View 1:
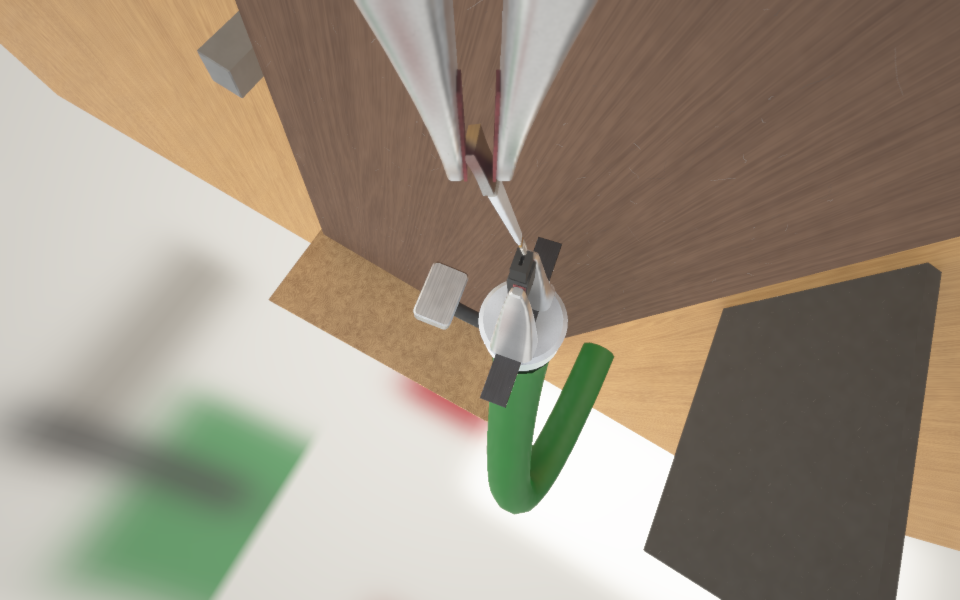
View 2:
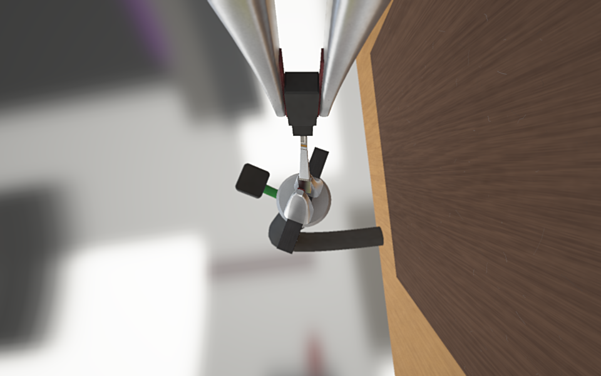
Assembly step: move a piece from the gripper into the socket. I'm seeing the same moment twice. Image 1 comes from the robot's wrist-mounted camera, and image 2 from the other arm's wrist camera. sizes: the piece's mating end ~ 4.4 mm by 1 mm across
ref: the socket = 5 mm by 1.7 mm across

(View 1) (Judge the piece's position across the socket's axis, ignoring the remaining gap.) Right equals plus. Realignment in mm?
-2 mm
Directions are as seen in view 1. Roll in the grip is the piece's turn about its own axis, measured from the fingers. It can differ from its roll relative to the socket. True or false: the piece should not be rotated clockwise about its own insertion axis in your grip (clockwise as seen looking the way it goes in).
True
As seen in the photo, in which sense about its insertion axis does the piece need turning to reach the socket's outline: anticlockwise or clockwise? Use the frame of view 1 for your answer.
clockwise
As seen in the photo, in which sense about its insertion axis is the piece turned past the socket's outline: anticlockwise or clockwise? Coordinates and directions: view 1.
anticlockwise
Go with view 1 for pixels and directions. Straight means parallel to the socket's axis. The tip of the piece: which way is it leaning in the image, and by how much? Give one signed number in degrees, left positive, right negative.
-14°
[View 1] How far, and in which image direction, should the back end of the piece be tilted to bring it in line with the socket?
14° to the right
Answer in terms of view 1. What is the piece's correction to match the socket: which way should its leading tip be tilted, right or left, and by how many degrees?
Left, 14 degrees
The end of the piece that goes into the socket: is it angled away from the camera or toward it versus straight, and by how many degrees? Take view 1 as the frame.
Toward the camera, 5°
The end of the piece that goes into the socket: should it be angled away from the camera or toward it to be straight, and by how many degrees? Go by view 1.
Away from the camera, 5°
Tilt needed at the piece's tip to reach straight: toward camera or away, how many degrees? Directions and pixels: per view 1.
Away, 5°
